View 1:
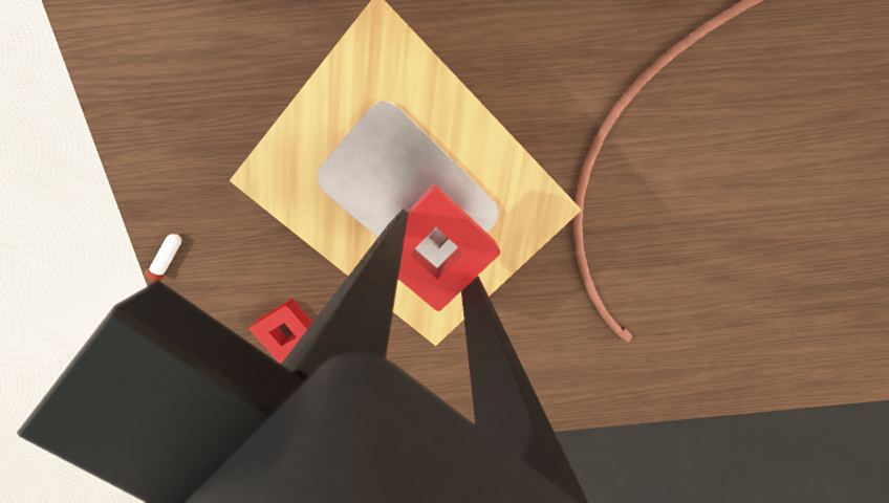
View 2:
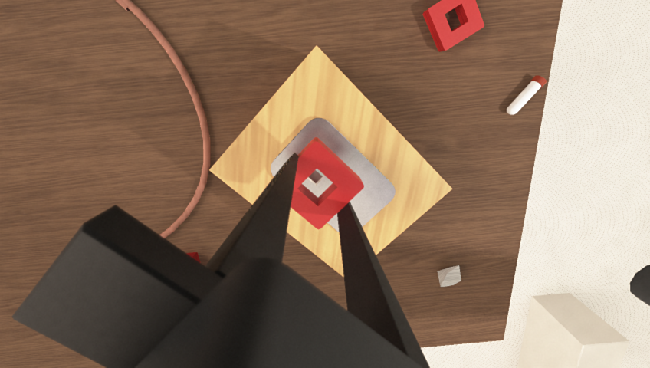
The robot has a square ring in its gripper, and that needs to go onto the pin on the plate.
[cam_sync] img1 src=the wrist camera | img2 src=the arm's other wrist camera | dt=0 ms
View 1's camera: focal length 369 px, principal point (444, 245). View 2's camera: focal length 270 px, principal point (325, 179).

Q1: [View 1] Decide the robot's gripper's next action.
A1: It's lined up and straight, so guide it straight on.
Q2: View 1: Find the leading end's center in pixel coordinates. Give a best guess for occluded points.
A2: (436, 244)
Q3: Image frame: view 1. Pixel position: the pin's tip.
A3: (438, 236)
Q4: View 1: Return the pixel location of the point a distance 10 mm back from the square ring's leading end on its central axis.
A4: (436, 251)
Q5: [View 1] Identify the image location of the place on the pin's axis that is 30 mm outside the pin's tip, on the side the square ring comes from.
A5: (440, 259)
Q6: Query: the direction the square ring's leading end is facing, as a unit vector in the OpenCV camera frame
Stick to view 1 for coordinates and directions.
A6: [-0.04, -0.31, 0.95]
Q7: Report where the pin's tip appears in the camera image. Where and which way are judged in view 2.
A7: (315, 176)
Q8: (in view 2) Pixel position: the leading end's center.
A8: (317, 180)
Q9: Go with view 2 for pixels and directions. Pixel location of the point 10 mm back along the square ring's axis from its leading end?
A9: (317, 185)
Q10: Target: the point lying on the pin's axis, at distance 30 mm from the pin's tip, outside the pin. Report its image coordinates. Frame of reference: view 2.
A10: (315, 194)
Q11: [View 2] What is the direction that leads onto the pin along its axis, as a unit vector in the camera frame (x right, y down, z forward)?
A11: [-0.03, -0.32, 0.95]
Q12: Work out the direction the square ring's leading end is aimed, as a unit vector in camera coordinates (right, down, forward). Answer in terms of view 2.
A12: [-0.03, -0.32, 0.95]
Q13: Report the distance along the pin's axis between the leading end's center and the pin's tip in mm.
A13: 8.8 mm
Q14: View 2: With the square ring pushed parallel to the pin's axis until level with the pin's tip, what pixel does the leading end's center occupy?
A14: (317, 175)
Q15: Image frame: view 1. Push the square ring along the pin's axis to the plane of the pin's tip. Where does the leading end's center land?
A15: (436, 238)
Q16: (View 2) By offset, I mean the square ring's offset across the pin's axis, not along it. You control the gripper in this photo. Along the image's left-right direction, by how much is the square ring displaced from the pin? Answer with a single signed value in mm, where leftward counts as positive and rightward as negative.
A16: -1.2 mm
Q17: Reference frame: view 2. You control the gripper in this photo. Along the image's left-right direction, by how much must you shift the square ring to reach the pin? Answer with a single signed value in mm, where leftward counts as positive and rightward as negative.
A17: +1.2 mm
